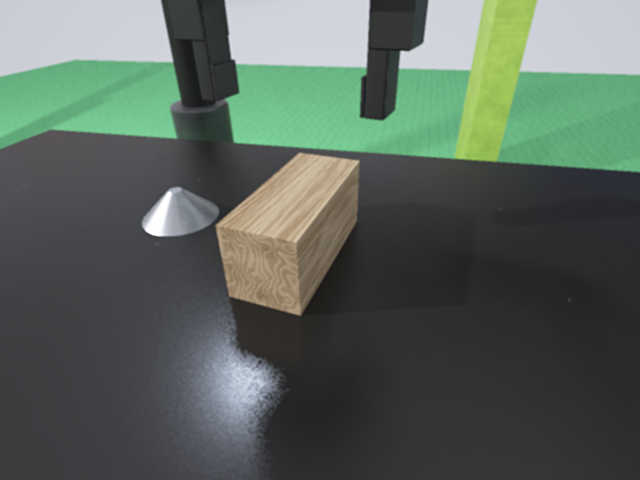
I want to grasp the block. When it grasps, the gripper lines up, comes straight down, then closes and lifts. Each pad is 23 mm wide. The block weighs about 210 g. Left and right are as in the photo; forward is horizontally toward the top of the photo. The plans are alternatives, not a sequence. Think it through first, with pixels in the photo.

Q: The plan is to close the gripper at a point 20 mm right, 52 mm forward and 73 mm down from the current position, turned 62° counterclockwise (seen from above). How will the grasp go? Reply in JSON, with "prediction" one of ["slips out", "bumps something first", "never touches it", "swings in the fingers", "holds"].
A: Open fingertips: [277, 194] and [368, 163]
Their height above the table: 40 mm
Way in: a finger hits the block at [275, 176].
Answer: {"prediction": "bumps something first"}

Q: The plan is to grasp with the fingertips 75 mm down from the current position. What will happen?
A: Open fingertips: [243, 199] and [360, 225]
Their height above the table: 38 mm
Way in: clear.
The fingers overlap it by 18 mm from their tips.
Width at the pads: 53 mm
Once gripped, the pads press on it head-on.
Weight: about 210 g
Center of mass: [299, 222], 1 mm horizontally from the middle of where it's gripped
The pads can hold that.
Answer: It's held firmly, and lifts cleanly.

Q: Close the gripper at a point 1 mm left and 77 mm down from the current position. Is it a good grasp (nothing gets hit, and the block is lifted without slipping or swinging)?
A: Open fingertips: [242, 201] and [359, 228]
Their height above the table: 35 mm
Way in: clear.
The fingers overlap it by 20 mm from their tips.
Width at the pads: 53 mm
Once gripped, the pads press on it head-on.
Weight: about 210 g
Center of mass: [299, 222], 2 mm horizontally from the middle of where it's gripped
The pads can hold that.
Answer: Yes.
